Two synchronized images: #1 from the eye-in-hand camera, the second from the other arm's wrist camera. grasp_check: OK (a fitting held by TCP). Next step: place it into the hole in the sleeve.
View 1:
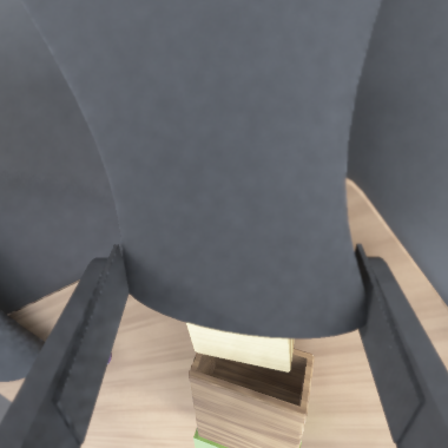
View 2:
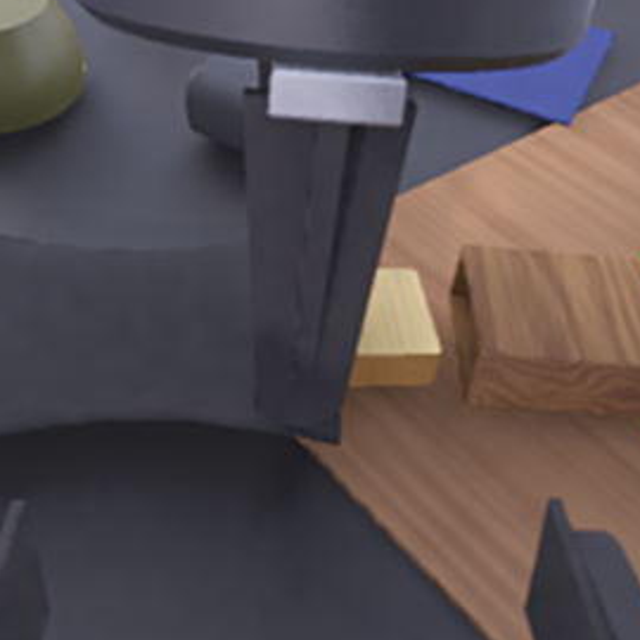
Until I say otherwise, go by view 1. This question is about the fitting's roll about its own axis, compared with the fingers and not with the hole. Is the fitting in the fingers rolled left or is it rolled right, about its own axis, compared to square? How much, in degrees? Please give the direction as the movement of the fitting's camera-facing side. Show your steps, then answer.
Across its tip, its midline runs from [203, 337] to [290, 355]
Square in the fingers, that would run from [200, 349] to [290, 343]
So it's rolled about 15° left
Answer: Left, 15°

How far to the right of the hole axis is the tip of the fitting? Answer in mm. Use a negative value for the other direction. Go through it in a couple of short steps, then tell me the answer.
Tip at [245, 346], hole at [252, 364]
Gap along the axis ≈ 8.2 mm
Pushed straight in, it lands at [245, 362]
Its miss has a component of 7.3 px left
Scale that way ≈ 3.69 px/mm
Offset = 7.3 / 3.69 = 2.0 mm
Answer: -2.0

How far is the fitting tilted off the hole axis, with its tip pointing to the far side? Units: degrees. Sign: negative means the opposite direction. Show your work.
Tip at [245, 346]
50 mm back along its center line: [218, 190]
If it were straight, that would be at [246, 195]
The difference has a component of 6.1 px to the far side
At about 3.44 px/mm, that's 6.1 / 3.44 = 1.8 mm
Its back end leans asin(1.8 / 50) = 2° that way, so its tip points to the near side
Answer: -2

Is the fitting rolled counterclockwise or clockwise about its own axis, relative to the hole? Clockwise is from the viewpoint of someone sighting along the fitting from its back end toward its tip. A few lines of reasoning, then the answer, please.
Across its tip, its midline runs from [203, 337] to [290, 355]
Matched to the hole, that would run from [204, 336] to [290, 357]
So it's rolled about 2° counterclockwise
Answer: Counterclockwise

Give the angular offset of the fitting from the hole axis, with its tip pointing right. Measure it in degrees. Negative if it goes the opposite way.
6

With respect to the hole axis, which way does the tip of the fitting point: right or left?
Right
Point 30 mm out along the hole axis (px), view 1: [254, 295]
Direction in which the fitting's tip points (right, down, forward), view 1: [0.11, 0.86, 0.51]
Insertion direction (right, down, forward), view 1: [0.01, 0.84, 0.54]
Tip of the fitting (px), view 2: [424, 324]
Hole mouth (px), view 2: [463, 321]
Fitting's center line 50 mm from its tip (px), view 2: [174, 326]
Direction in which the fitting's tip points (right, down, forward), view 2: [0.99, 0.00, 0.12]
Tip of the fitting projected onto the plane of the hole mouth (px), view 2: [464, 328]

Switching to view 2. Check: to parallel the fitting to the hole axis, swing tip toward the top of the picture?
No

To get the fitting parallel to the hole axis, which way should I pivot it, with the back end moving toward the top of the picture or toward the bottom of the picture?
Up
